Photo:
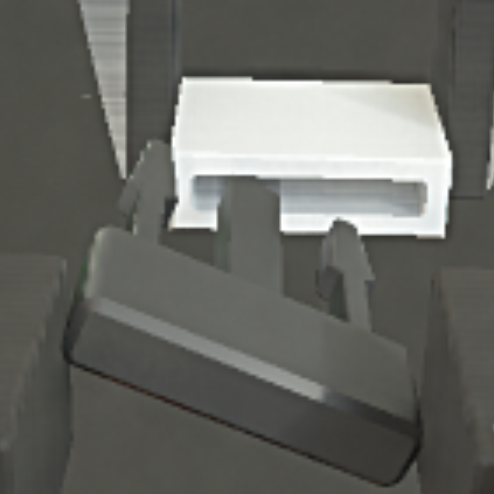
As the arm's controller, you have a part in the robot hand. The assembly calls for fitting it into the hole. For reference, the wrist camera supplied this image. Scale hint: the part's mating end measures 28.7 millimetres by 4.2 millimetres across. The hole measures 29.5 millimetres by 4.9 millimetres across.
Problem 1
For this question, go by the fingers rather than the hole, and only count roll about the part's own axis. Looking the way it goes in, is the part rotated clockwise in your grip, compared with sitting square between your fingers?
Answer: Yes
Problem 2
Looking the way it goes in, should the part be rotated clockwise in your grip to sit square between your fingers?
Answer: No
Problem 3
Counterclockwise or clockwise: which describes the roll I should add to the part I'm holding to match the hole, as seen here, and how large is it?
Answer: Counterclockwise, 23°.
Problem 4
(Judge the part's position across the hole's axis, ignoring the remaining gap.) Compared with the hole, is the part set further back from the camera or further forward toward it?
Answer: Further forward
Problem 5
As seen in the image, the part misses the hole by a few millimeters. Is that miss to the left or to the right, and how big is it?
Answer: To the left, 7.2 mm
